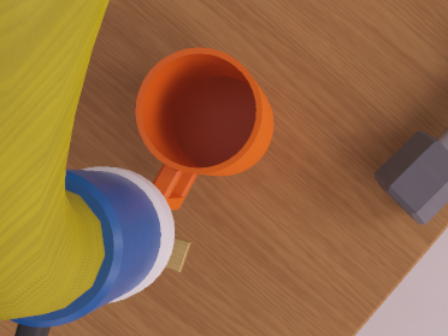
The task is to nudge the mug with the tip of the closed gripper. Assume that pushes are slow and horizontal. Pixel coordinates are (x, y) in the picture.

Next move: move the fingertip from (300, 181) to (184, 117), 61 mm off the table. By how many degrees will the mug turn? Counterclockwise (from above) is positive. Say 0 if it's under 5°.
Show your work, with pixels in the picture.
In the picture, it goes mostly left.
The center of mass is at (208, 127). Projected to the push's height, it's at (203, 124).
The push's line passes through the center of mass.
Pushing left, through the center of mass, slides it with almost no turn.
Answer: 0
